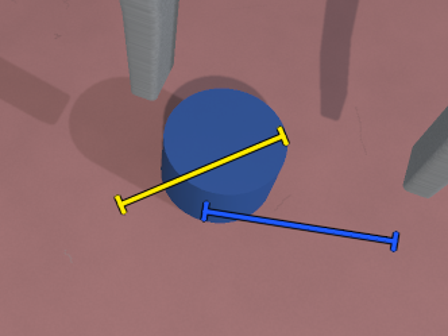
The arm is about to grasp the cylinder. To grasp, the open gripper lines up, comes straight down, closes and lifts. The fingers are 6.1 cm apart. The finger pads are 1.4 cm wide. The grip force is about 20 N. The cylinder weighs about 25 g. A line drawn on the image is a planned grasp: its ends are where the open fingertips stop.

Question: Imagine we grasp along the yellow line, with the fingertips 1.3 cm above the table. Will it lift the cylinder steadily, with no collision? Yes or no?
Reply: Yes
